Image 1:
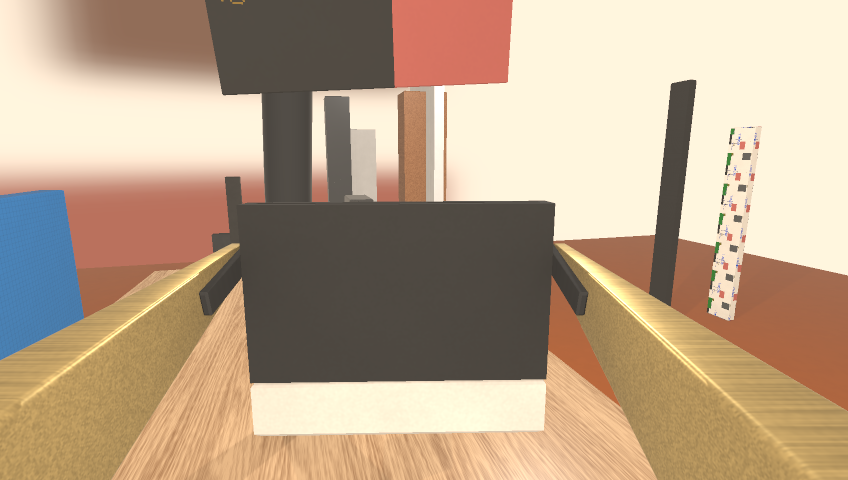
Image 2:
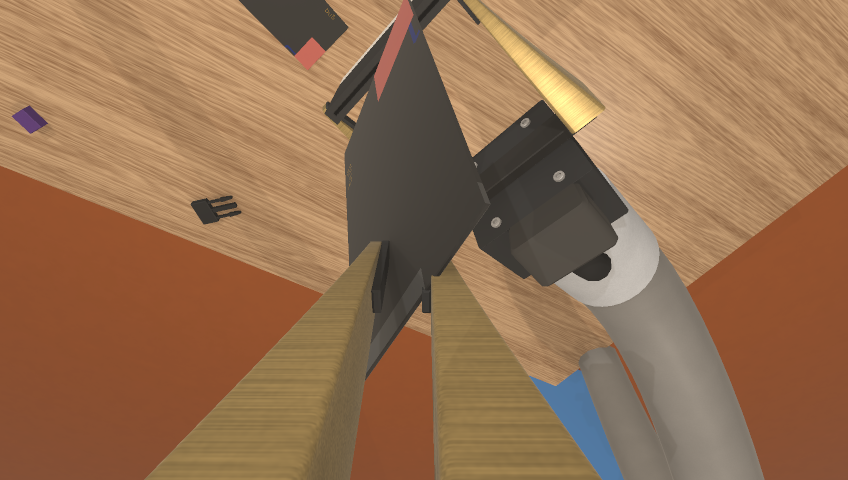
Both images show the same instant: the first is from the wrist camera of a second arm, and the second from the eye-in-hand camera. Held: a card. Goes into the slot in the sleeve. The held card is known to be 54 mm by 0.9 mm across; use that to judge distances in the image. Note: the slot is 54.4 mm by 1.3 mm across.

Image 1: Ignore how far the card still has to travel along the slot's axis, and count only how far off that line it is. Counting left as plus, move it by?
-2.8 mm
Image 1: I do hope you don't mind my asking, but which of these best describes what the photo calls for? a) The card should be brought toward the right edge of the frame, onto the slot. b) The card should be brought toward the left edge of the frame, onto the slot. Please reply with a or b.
a
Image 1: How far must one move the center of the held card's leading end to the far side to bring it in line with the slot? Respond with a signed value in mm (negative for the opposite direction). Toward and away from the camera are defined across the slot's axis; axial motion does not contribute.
-0.2
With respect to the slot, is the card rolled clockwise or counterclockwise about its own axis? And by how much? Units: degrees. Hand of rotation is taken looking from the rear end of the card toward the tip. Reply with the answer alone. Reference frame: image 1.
21 degrees counterclockwise
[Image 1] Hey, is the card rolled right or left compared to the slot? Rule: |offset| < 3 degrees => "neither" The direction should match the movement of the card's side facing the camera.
right
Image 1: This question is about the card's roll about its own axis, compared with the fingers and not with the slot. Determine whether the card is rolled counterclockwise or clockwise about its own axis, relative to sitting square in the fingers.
clockwise
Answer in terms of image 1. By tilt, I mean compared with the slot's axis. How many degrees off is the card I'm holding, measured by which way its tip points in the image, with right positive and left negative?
2°
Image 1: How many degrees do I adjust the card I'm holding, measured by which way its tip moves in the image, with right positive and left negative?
-2°
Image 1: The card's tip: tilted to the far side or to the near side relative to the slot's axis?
far side
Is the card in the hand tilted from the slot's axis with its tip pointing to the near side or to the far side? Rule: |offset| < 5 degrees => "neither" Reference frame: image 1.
far side
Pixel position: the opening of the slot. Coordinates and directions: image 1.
(397, 202)
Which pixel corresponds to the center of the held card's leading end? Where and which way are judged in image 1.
(380, 88)
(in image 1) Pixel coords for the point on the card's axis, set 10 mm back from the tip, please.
(377, 27)
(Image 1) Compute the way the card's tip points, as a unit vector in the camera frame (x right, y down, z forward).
[0.02, 0.92, 0.39]
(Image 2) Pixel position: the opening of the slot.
(383, 60)
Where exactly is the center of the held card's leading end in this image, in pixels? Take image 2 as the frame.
(372, 84)
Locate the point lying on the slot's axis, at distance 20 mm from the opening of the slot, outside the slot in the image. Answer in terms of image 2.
(378, 76)
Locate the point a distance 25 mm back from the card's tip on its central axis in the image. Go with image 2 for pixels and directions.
(378, 127)
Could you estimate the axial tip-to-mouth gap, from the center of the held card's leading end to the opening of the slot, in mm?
21.1
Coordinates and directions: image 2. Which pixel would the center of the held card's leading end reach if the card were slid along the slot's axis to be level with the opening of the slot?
(378, 66)
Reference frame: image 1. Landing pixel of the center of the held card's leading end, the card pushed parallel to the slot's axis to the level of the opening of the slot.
(382, 202)
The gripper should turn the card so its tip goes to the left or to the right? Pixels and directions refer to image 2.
So the tip goes to the right.
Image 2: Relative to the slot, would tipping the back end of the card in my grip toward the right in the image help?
No
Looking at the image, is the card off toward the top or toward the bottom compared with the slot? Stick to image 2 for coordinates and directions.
It's off toward the bottom of the image.
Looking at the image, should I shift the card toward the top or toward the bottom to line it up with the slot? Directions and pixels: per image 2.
Shift it toward the top of the image.
